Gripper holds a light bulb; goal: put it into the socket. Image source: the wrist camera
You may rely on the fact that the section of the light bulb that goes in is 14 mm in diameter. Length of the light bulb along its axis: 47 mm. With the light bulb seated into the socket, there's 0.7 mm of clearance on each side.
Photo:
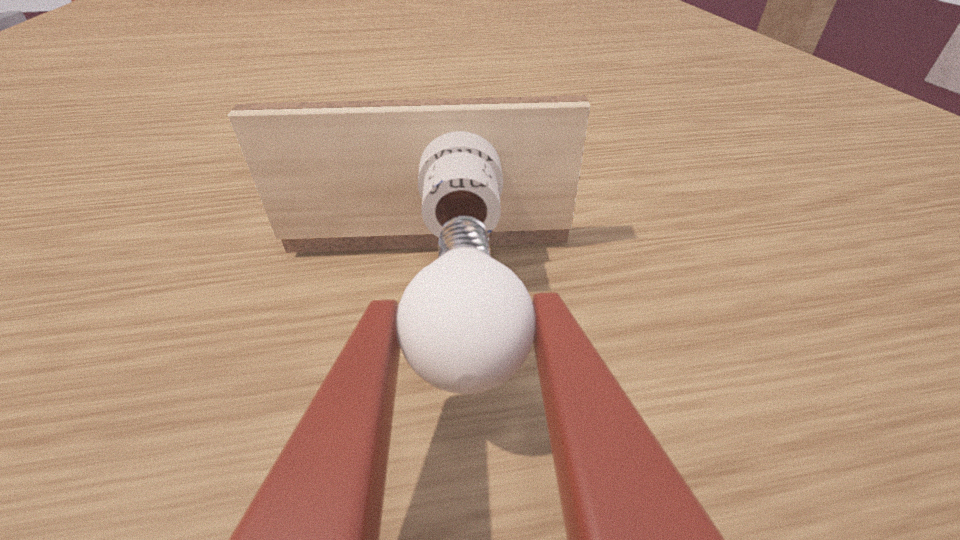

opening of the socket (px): (461, 212)
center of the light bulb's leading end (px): (463, 235)
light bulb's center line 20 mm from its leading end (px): (465, 285)
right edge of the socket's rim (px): (487, 211)
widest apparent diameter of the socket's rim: 53 px
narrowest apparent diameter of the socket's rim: 43 px
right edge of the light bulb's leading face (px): (487, 234)
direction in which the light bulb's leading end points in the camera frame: [-0.05, -0.65, 0.76]
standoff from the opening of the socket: 10 mm
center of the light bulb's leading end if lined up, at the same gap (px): (461, 233)
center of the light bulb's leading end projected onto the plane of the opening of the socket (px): (463, 214)
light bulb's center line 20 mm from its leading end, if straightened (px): (465, 285)

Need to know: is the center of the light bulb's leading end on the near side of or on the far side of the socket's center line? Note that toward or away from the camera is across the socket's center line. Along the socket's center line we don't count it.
far side

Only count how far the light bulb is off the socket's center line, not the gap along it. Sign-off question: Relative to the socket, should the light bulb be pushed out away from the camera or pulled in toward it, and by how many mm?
In toward the camera, 1 mm

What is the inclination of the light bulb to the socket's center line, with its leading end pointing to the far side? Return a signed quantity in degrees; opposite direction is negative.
0

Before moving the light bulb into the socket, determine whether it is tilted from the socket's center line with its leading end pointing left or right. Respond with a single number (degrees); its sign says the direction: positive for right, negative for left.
0

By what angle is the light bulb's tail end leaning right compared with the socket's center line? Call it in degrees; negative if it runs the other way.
0
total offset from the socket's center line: 1 mm
